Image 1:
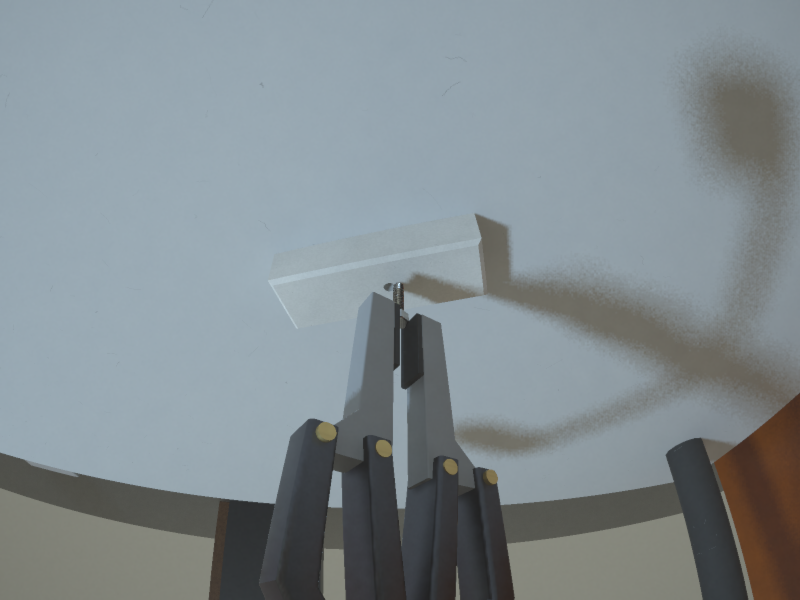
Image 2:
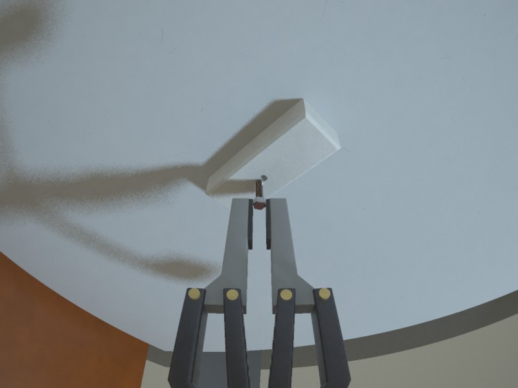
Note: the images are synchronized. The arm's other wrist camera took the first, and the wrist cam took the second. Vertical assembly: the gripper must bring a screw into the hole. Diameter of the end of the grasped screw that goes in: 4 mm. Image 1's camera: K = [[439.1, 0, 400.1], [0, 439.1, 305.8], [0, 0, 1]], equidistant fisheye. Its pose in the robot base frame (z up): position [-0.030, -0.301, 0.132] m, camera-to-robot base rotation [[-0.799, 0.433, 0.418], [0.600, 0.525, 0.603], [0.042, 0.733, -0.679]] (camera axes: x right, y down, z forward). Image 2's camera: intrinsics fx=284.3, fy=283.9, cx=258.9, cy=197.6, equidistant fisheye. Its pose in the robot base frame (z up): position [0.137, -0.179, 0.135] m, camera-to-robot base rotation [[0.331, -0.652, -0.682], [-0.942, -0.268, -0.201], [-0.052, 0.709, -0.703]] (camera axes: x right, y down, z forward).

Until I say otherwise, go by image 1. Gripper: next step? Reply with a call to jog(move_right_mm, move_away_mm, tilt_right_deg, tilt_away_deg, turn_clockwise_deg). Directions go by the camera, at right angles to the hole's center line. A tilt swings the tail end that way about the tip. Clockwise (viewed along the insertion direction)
jog(-3.3, 0.7, 2, 2, 0)
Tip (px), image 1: (398, 285)
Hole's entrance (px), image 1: (389, 287)
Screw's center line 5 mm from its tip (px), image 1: (398, 295)
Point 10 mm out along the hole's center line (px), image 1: (390, 307)
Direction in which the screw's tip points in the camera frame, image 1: [0.00, -0.71, 0.70]
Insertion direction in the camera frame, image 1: [-0.04, -0.73, 0.68]
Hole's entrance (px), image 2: (263, 178)
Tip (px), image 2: (259, 181)
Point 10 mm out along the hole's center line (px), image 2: (262, 190)
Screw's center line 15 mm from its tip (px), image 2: (259, 200)
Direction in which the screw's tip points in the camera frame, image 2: [0.00, -0.71, 0.70]
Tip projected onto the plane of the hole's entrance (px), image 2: (259, 181)
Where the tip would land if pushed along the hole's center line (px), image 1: (398, 285)

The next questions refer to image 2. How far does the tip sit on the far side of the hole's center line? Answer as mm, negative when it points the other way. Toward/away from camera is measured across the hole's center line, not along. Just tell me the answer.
+2.6
